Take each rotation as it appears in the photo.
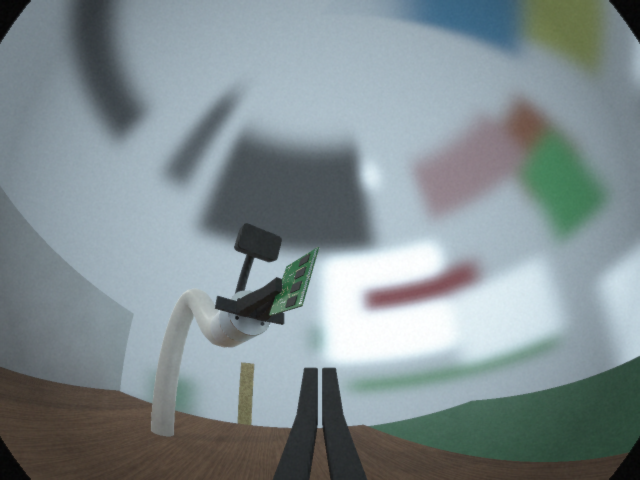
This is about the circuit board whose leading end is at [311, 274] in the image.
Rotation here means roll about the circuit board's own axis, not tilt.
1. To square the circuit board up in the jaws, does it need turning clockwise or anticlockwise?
Anticlockwise
